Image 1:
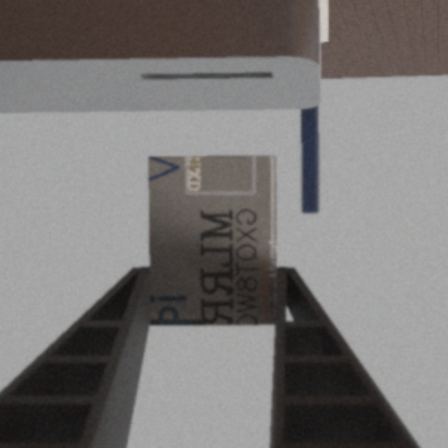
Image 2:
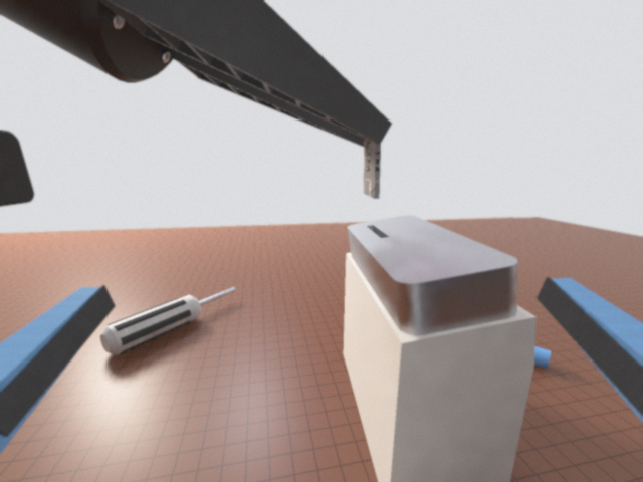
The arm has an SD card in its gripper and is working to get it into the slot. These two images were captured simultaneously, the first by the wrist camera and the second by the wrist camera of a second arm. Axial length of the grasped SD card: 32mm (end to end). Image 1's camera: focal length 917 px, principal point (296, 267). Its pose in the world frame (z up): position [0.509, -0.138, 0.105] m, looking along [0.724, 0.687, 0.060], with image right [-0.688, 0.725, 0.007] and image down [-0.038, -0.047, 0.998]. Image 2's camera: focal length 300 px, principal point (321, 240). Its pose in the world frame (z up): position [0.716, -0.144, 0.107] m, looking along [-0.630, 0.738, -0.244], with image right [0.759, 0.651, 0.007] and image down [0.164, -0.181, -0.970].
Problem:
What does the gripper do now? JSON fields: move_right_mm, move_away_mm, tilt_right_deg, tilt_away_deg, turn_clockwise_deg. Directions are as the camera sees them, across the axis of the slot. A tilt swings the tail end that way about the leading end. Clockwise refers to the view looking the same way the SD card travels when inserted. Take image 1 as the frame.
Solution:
{"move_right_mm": -1.3, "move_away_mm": 0.8, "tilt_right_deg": -1, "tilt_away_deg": -8, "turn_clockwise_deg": -3}
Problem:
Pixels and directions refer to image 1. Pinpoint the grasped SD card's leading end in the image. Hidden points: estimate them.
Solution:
(212, 156)
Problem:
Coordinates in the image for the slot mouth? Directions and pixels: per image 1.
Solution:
(206, 76)
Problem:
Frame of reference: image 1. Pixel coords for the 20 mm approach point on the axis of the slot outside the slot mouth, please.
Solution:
(205, 179)
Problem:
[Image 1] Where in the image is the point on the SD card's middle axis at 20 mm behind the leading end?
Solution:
(213, 262)
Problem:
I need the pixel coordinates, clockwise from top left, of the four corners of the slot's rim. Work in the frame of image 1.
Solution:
(138, 74), (272, 72), (273, 77), (142, 79)
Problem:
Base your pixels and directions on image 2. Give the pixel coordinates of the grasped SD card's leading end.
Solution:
(370, 195)
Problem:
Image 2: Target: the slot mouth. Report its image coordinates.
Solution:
(376, 230)
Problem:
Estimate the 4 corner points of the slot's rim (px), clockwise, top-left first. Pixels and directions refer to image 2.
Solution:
(365, 226), (373, 224), (389, 236), (380, 238)
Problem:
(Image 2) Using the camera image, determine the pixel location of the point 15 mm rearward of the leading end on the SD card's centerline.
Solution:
(371, 160)
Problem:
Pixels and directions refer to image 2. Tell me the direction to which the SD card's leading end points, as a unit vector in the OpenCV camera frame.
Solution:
[0.02, 0.97, 0.25]
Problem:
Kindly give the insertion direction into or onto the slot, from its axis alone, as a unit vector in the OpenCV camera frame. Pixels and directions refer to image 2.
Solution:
[0.15, 0.95, 0.26]
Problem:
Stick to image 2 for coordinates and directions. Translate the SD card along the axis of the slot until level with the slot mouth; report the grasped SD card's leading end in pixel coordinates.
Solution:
(374, 230)
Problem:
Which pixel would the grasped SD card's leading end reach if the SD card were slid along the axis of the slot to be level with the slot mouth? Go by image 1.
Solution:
(213, 74)
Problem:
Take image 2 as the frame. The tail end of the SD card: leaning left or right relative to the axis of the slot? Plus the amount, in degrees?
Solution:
7 degrees right
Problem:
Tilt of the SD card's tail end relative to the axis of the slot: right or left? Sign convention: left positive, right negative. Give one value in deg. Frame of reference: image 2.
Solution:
-7
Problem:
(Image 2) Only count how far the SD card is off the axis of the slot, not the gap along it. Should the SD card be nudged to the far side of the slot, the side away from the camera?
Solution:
No
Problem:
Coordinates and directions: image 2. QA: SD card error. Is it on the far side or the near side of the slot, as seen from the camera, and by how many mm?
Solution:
Far side, 1.2 mm
